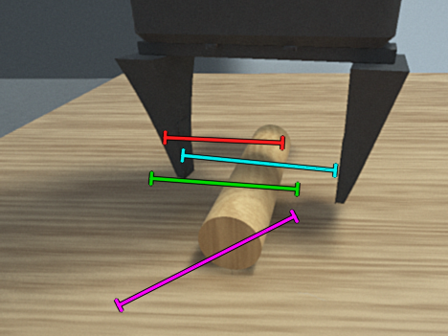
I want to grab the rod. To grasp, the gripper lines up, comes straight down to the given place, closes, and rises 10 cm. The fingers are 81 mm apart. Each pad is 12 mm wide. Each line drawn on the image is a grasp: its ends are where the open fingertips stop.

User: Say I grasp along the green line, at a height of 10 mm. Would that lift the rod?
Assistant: Yes.
